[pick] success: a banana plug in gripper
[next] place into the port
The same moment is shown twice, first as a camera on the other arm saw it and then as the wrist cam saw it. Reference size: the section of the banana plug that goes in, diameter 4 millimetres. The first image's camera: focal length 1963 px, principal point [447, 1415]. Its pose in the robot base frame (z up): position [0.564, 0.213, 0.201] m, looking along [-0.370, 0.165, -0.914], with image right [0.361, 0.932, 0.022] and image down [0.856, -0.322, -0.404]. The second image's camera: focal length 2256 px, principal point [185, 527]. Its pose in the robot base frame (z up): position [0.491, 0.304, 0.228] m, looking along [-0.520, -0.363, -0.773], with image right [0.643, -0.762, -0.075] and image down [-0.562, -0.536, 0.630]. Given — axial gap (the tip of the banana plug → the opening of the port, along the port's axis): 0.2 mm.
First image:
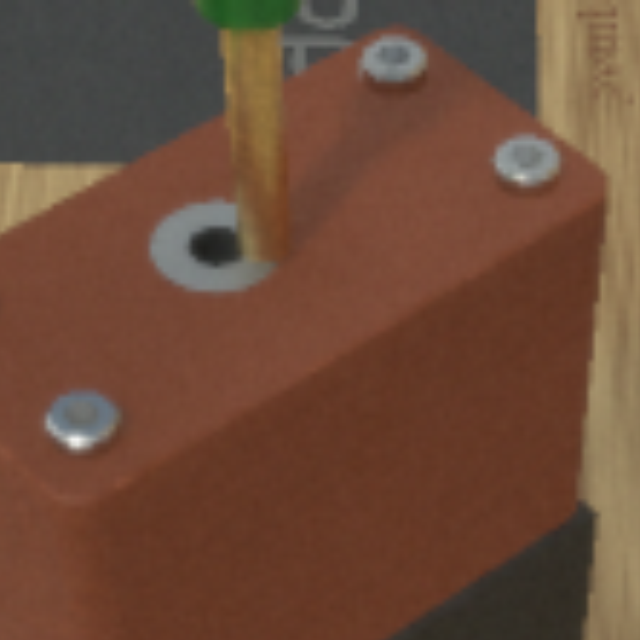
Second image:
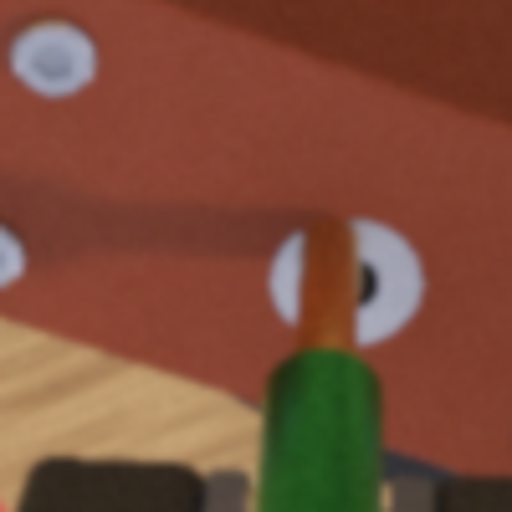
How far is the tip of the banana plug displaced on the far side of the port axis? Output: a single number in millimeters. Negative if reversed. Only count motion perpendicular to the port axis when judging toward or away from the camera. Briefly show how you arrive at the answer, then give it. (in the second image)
The second image: leading end at [331, 238], port at [346, 283]
The first image: leading end at [265, 252], port at [216, 246]
Let g be the gap along the axis, d the offset away from the second image's camera, and s the offset to the right in the second image
s ≈ -1.2 mm
In the second image it looks -2.9 mm out along the axis: 0.54 g + 0.84 d + 0.01 s = -2.9
In the first image it looks -0.5 mm out along the axis: 0.81 g + 0.33 d - 0.48 s = -0.5
Solving: g = 0.1 mm, d = -3.5 mm
Final answer: -3.5
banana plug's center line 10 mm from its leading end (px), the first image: [256, 118]
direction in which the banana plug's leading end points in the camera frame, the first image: [-0.02, 0.40, 0.91]
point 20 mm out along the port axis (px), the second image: [340, 464]
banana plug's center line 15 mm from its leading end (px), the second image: [324, 368]
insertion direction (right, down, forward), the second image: [0.07, -0.63, 0.77]
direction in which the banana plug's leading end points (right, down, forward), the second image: [0.07, -0.63, 0.77]
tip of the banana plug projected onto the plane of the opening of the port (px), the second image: [331, 237]
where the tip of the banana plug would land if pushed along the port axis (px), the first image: [265, 254]
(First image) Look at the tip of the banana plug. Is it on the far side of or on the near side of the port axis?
near side
